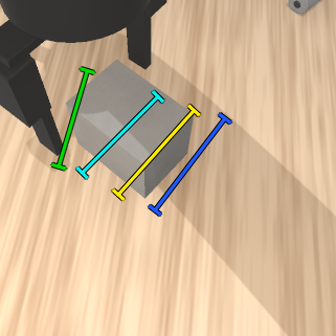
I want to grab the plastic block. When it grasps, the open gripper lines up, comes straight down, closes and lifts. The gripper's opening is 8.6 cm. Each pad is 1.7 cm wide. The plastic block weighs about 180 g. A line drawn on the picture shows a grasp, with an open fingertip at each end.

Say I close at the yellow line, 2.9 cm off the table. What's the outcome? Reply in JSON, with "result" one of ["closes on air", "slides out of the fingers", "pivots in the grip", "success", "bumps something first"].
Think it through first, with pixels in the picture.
Open fingertips: [118, 194] and [194, 110]
Way in: clear.
The fingers overlap it by 2.8 cm from their tips.
Width at the pads: 5.0 cm
Once gripped, the pads press on it head-on.
Weight: about 180 g
Center of mass: [131, 129], 2.6 cm horizontally from the middle of where it's gripped
The pads can hold that.
Answer: {"result": "success"}
